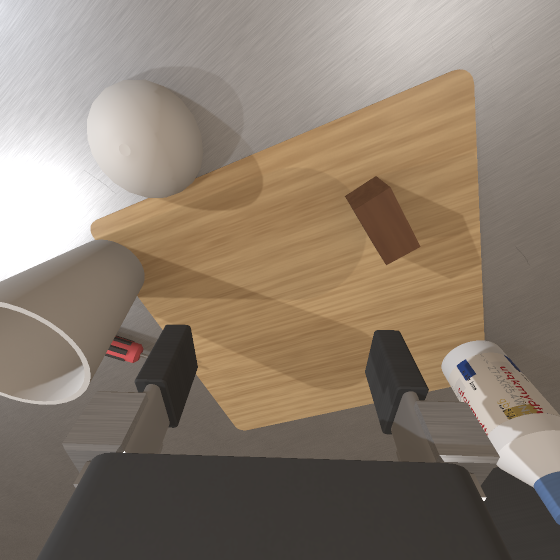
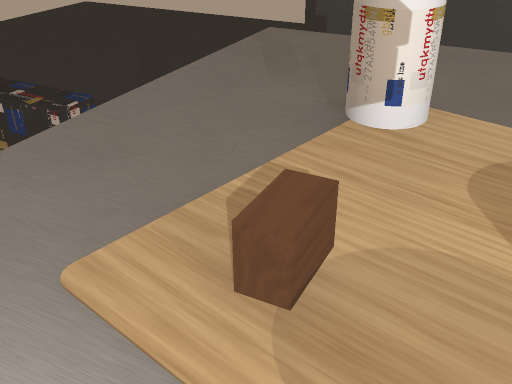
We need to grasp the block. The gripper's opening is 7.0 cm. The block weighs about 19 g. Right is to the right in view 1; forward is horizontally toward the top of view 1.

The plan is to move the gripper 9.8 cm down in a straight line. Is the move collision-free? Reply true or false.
true
